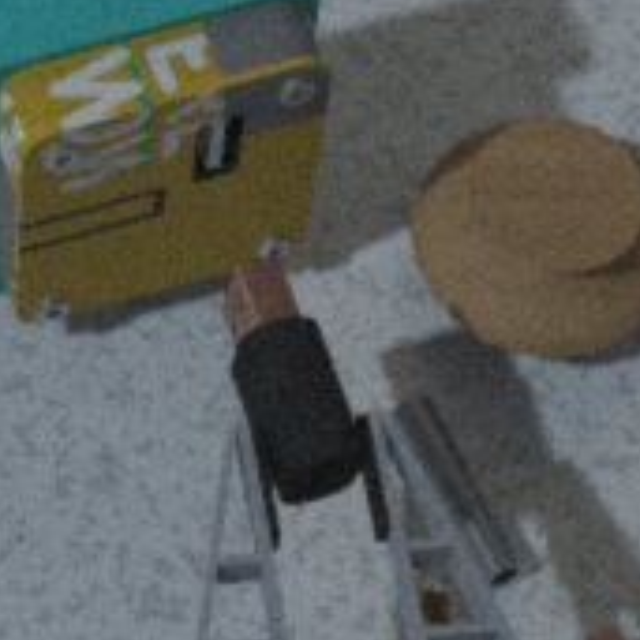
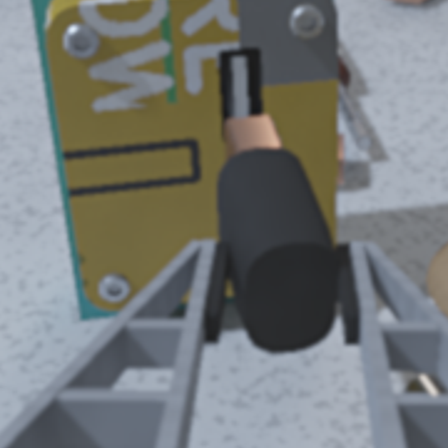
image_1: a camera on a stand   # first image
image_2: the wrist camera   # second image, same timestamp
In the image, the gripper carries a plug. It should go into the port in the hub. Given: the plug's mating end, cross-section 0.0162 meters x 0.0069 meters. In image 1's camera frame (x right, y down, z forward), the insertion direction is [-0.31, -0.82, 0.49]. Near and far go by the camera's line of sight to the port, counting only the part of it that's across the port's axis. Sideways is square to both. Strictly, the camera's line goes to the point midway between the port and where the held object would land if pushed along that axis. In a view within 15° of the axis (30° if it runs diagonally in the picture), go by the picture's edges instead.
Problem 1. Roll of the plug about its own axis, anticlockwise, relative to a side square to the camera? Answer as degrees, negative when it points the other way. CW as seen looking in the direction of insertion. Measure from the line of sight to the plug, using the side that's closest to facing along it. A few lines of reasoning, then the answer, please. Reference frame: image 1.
Across its tip, its midline runs from [226, 287] to [271, 275]
Square to the camera, that would run from [226, 290] to [271, 273]
So it's rolled about 15° clockwise
Answer: -15
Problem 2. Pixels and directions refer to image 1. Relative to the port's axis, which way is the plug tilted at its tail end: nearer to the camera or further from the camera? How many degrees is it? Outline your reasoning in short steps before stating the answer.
Tip at [249, 281]
30 mm back along its center line: [320, 472]
If it were straight, that would be at [322, 463]
The difference has a component of 8.5 px further from the camera
At about 2.83 px/mm, that's 8.5 / 2.83 = 3.0 mm
Its tail end leans asin(3.0 / 30) = 6° that way, so its tip points nearer to the camera
Answer: further, 6°
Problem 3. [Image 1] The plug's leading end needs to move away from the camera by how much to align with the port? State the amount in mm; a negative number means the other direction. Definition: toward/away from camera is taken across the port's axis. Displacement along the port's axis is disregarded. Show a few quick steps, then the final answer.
Image 1: tip at [249, 281], port at [218, 149]
Image 2: tip at [248, 165], port at [241, 96]
Let g be the gap along the axis, d the offset away from image 1's camera, and s the offset to the right in image 1
s ≈ -3.0 mm
In image 1 it looks 19.0 mm out along the axis: 0.89 g + 0.46 d = 19.0
In image 2 it looks 9.5 mm out along the axis: 0.39 g + 0.92 d + 0.09 s = 9.5
Solving: g = 20.3 mm, d = 2.0 mm
Answer: -2.0
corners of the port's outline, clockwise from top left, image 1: [197, 126], [245, 113], [238, 171], [191, 184]
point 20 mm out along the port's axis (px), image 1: [265, 265]
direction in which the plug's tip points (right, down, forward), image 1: [-0.31, -0.87, 0.40]
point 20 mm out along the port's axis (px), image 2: [263, 145]
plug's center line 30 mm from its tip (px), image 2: [290, 294]
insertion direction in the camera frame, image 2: [-0.18, -0.47, 0.86]
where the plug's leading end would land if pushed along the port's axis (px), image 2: [227, 112]
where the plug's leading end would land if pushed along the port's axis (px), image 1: [201, 163]
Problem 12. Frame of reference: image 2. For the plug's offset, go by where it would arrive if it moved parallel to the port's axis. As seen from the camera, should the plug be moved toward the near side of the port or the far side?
near
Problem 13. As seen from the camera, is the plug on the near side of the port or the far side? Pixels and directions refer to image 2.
far
